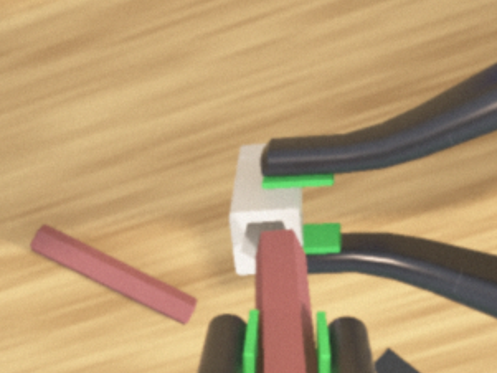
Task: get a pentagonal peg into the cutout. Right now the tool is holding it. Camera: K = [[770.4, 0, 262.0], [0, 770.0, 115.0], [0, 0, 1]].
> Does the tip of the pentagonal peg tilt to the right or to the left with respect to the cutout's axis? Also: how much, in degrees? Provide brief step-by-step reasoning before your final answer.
Tip at (279, 246)
30 mm back along its center line: (285, 354)
If it were straight, that would be at (275, 346)
The difference has a component of 10.0 px to the right
At about 6.31 px/mm, that's 10.0 / 6.31 = 1.6 mm
Its back end leans asin(1.6 / 30) = 3° that way, so its tip points to the left
So: 3° left

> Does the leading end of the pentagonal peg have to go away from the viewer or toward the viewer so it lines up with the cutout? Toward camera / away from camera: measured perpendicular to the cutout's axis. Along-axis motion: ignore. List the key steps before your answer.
Tip at (279, 246), cutout at (266, 242)
Gap along the axis ≈ 7.5 mm
Pushed straight in, it lands at (279, 226)
Its miss has a component of 16.0 px toward the viewer
Scale that way ≈ 4.26 px/mm
Offset = 16.0 / 4.26 = 3.8 mm
So: away

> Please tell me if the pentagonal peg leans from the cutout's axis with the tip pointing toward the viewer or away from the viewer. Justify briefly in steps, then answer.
Tip at (279, 246)
30 mm back along its center line: (285, 354)
If it were straight, that would be at (275, 346)
The difference has a component of 7.3 px away from the viewer
At about 5.13 px/mm, that's 7.3 / 5.13 = 1.4 mm
Its back end leans asin(1.4 / 30) = 3° that way, so its tip points toward the viewer
So: toward
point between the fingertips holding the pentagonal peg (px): (287, 340)
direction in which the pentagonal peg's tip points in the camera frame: [-0.01, -0.42, 0.91]
